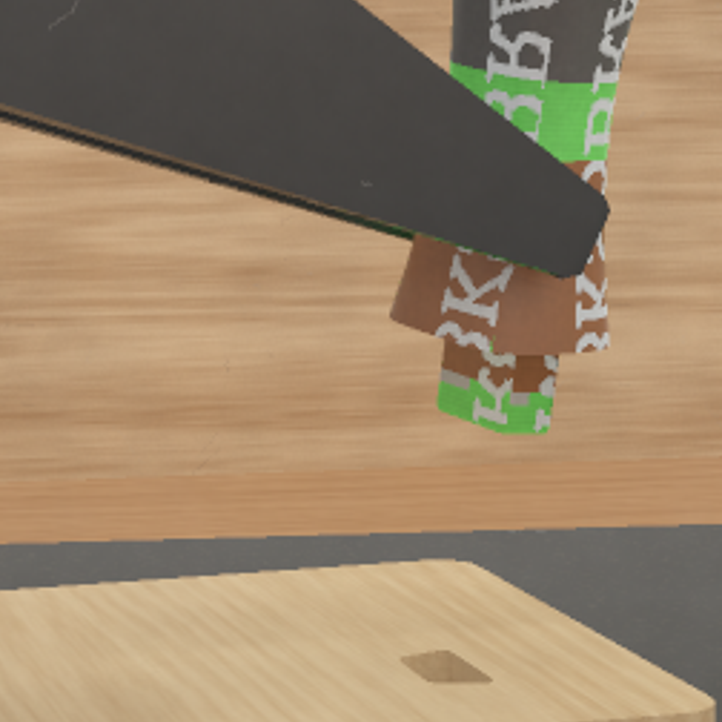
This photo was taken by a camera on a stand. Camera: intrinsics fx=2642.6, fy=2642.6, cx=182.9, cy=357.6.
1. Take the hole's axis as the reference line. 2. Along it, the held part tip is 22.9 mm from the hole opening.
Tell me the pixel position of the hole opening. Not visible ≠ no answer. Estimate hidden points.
[442, 668]

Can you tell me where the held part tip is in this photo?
[486, 419]

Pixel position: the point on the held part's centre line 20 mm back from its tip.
[512, 223]

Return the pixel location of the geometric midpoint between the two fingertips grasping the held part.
[542, 234]

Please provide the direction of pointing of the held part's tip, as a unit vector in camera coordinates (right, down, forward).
[-0.10, 0.97, 0.23]

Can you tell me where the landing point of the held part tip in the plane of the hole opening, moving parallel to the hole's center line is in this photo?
[488, 644]

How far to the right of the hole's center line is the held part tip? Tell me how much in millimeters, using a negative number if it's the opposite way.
5

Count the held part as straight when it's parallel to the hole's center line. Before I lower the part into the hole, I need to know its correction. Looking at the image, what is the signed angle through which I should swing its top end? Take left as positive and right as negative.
8°

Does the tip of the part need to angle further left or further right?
Further right

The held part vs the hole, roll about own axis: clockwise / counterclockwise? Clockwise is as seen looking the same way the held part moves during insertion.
Counterclockwise

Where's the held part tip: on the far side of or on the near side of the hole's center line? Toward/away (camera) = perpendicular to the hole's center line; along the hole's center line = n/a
Far side

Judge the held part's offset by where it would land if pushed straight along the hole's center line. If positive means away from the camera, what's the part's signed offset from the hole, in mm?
+10 mm

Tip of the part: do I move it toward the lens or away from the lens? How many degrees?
Toward the lens, 5°

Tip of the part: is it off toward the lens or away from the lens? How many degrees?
Away from the lens, 5°
